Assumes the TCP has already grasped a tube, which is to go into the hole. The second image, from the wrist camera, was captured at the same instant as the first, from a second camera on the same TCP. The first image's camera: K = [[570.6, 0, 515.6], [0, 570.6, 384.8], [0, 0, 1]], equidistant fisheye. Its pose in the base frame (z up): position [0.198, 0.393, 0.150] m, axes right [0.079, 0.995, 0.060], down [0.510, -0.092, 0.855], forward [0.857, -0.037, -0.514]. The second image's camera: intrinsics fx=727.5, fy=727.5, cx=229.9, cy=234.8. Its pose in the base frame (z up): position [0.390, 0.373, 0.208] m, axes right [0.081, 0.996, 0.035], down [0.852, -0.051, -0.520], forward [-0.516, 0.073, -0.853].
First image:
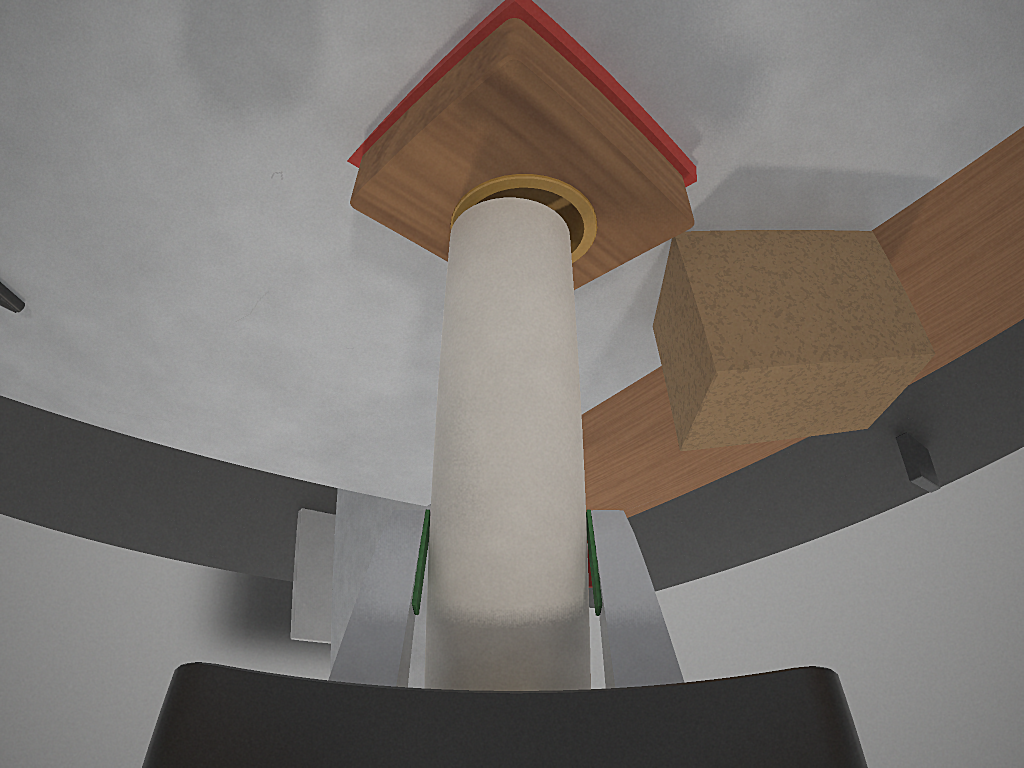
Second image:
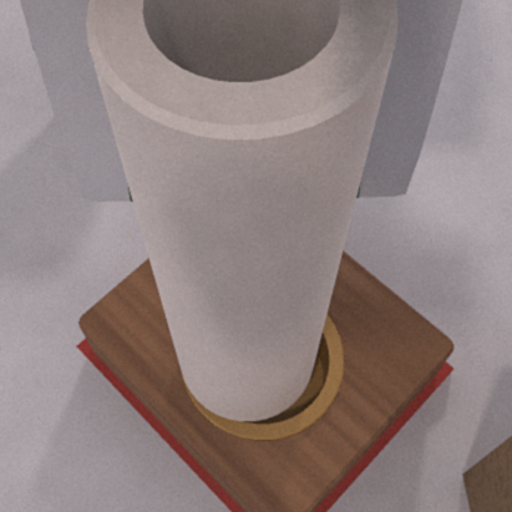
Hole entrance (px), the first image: [524, 231]
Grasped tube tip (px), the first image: [510, 240]
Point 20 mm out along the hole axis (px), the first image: [524, 284]
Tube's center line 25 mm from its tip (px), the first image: [509, 309]
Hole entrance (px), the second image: [262, 356]
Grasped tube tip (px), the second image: [246, 354]
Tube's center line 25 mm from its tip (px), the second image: [246, 320]
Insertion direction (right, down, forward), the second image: [0.02, 0.47, 0.88]
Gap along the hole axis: 3.2 mm
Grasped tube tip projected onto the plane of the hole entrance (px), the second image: [246, 358]
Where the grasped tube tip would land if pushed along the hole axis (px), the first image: [510, 232]
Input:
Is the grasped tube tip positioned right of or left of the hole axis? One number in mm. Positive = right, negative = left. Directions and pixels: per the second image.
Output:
-4.1
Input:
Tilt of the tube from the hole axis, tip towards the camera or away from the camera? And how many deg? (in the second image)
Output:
0 deg
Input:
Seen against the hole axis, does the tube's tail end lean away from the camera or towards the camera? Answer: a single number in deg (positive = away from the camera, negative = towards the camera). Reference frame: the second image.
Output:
0
